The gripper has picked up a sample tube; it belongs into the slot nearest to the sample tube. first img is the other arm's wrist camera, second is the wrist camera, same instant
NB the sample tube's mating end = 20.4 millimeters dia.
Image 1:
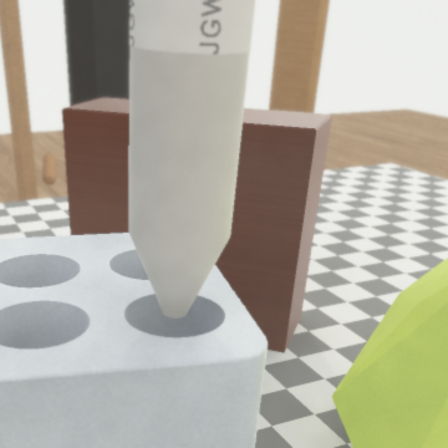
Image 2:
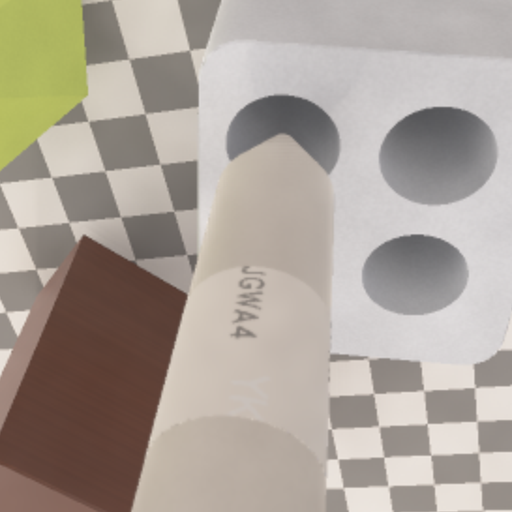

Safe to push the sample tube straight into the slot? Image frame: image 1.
Yes. It's lined up and straight, so push it straight in.
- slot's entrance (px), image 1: (174, 313)
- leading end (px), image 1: (174, 312)
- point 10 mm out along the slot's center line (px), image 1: (175, 270)
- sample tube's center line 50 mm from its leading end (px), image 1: (189, 53)
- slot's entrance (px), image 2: (282, 145)
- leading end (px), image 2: (282, 145)
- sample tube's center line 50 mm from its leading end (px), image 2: (257, 321)
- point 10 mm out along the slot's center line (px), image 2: (279, 174)
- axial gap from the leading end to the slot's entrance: 0 mm
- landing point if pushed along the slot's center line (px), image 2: (282, 145)
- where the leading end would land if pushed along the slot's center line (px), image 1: (174, 313)
